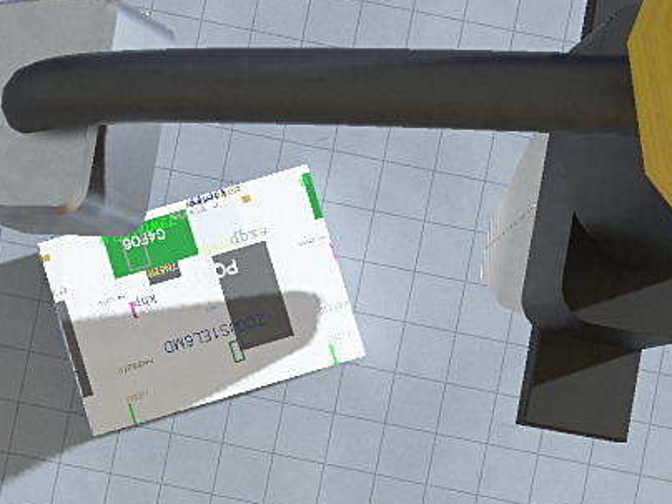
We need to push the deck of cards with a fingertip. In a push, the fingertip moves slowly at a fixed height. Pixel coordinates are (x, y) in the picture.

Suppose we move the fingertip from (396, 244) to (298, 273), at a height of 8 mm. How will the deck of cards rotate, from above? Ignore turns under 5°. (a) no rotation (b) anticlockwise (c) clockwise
a
